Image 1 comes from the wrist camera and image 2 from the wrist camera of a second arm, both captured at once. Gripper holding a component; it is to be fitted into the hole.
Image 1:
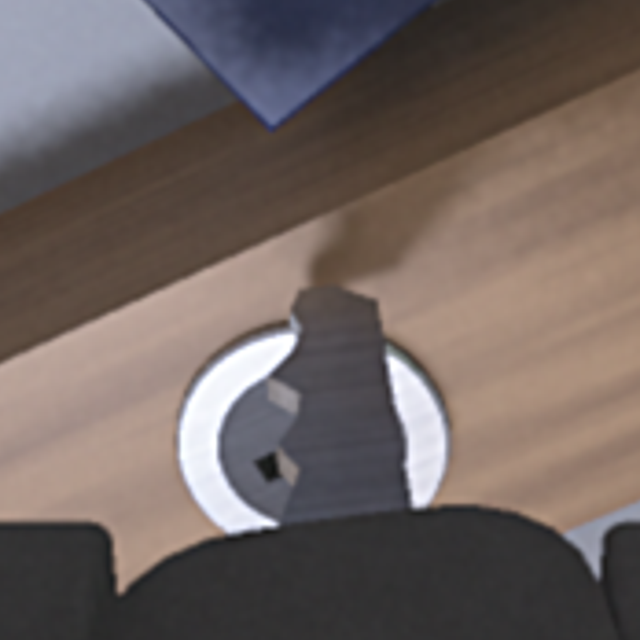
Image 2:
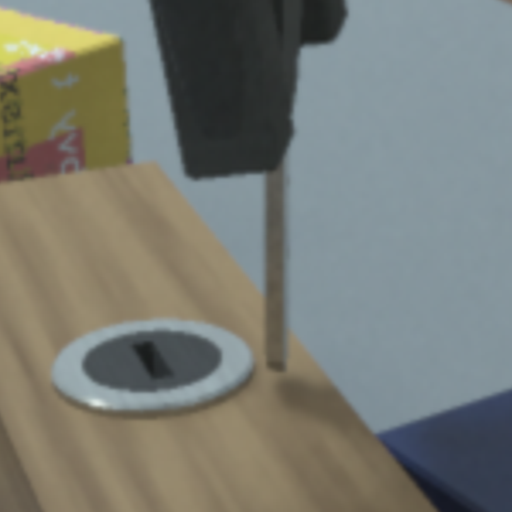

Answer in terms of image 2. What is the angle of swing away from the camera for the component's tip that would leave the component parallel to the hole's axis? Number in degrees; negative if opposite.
-6
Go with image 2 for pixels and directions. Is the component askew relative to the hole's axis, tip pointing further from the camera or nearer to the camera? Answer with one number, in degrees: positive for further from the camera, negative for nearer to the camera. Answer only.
6
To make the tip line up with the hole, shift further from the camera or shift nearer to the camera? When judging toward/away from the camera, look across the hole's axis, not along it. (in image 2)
Further
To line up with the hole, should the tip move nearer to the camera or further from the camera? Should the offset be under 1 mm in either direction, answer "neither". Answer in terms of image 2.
Further
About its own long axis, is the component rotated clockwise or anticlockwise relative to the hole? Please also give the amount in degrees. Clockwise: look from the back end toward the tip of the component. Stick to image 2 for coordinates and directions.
22 degrees clockwise
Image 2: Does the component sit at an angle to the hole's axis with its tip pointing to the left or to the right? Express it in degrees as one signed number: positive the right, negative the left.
-2
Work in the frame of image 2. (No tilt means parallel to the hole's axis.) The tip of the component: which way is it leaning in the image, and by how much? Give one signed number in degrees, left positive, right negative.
2°
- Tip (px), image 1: (317, 297)
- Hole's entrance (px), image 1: (312, 448)
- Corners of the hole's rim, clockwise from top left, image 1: (252, 460), (358, 413), (373, 437), (267, 483)
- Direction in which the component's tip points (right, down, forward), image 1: [-0.09, -0.26, 0.96]
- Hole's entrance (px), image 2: (152, 360)
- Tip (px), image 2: (277, 364)
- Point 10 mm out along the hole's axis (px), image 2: (146, 271)
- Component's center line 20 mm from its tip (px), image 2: (277, 188)
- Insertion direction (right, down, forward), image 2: [0.04, 0.91, 0.41]
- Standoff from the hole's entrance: 0.3 mm
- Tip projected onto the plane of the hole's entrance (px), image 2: (277, 367)
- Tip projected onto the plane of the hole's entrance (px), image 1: (317, 295)
